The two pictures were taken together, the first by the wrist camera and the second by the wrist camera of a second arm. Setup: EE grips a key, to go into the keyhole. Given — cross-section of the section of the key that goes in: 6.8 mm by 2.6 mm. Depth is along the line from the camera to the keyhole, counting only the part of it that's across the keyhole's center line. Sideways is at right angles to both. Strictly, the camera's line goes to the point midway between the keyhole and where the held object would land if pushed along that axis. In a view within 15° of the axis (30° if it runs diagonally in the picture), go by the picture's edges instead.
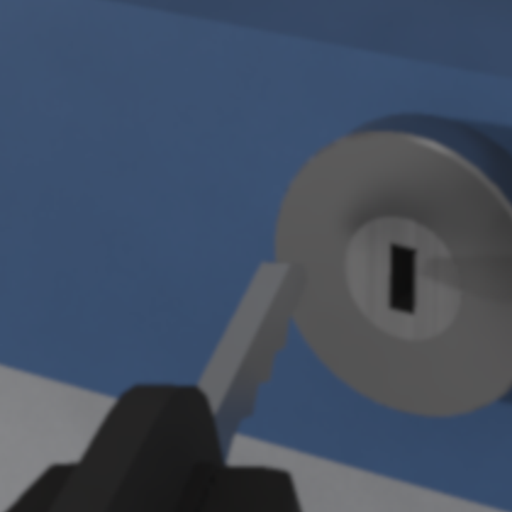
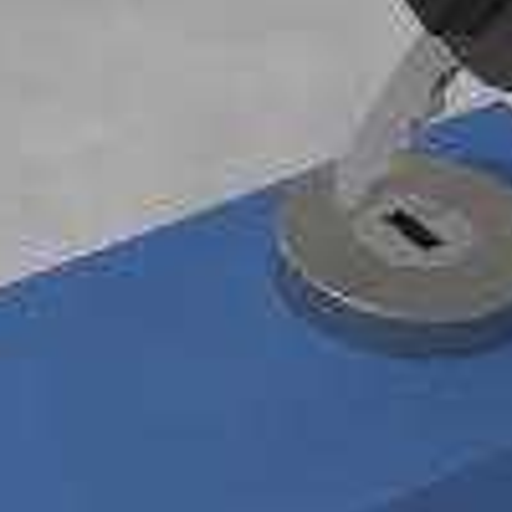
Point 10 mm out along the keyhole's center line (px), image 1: (342, 326)
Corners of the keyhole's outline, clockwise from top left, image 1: (390, 242), (416, 248), (415, 314), (389, 308)
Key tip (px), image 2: (348, 207)
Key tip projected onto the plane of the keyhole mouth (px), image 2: (343, 248)
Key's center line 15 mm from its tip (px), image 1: (235, 385)
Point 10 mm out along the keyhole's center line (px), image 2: (425, 154)
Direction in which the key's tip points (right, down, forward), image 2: [-0.39, 0.74, 0.54]
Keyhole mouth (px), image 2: (413, 230)
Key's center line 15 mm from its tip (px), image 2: (418, 100)

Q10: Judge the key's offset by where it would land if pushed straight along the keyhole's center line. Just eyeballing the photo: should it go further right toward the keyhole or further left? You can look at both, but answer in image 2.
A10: It should go further right.

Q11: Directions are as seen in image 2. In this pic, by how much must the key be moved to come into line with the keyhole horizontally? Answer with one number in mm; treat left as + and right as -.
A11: -7.0 mm
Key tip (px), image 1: (291, 271)
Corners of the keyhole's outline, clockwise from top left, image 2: (382, 217), (402, 209), (445, 243), (424, 252)

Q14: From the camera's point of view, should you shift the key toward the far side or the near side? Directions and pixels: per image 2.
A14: The far side

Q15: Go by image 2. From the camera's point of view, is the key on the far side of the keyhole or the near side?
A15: The near side
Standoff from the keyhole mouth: 5.4 mm
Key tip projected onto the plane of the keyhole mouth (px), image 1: (325, 247)
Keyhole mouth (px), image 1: (402, 278)

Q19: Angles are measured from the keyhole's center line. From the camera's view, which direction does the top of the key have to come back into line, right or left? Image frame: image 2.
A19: Left

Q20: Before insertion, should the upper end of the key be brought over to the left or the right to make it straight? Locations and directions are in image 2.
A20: left
